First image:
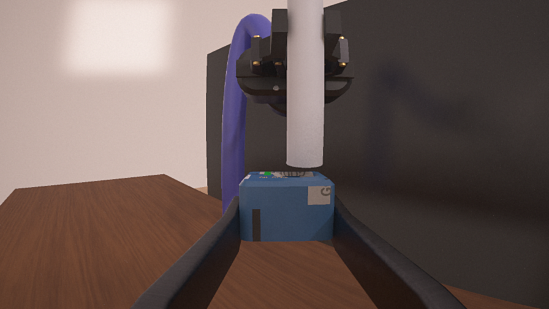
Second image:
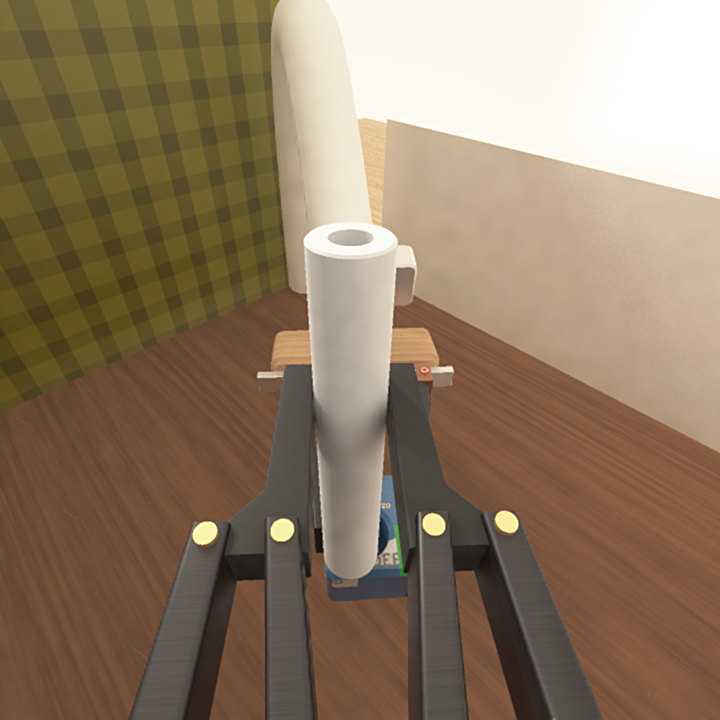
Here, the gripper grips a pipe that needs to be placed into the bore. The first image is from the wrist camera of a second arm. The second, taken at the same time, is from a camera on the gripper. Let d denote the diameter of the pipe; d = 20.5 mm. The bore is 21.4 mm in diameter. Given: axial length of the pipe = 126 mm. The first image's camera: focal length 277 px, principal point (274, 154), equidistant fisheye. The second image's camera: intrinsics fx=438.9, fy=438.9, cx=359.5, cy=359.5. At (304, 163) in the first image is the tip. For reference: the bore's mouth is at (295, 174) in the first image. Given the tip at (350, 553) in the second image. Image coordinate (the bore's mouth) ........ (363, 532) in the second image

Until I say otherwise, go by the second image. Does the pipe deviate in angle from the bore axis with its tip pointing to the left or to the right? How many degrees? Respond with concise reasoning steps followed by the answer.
Tip at (350, 553)
50 mm back along its center line: (350, 467)
If it were straight, that would be at (352, 487)
The difference has a component of 3.4 px to the left
At about 3.18 px/mm, that's 3.4 / 3.18 = 1.1 mm
Its tail end leans asin(1.1 / 50) = 1° that way, so its tip points to the right
Answer: 1° right
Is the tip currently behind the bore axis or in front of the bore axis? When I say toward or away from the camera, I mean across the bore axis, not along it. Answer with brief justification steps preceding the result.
The second image: tip at (350, 553), bore at (363, 532)
The first image: tip at (304, 163), bore at (295, 174)
Let g be the gap along the axis, d the offset away from the second image's camera, and s the offset to the right in the second image
s ≈ -4.8 mm
In the second image it looks -8.0 mm out along the axis: 0.41 g + 0.91 d + 0.03 s = -8.0
In the first image it looks 6.3 mm out along the axis: 0.99 g - 0.11 d = 6.3
Solving: g = 5.1 mm, d = -11.0 mm
Answer: In front
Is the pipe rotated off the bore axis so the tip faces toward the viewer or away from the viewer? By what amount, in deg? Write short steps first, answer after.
If it were straight, the pipe would be seen about 22° from end-on
It's seen about 30° from end-on
Its tail end leans 30 - 22 = 8° away from the viewer, so its tip points toward the viewer
Answer: 8° toward
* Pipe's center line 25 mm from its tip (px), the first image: (305, 119)
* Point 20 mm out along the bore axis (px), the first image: (295, 136)
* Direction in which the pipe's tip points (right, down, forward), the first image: [0.00, 0.98, 0.18]
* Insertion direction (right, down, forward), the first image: [0.00, 1.00, 0.04]
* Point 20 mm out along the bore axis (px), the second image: (365, 509)
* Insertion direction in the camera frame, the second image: [-0.03, 0.71, 0.70]
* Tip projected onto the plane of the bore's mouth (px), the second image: (350, 558)
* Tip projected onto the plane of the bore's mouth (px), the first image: (304, 172)
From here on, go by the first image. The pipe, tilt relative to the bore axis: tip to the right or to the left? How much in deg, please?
1° left
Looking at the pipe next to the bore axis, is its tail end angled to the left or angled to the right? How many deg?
1° right
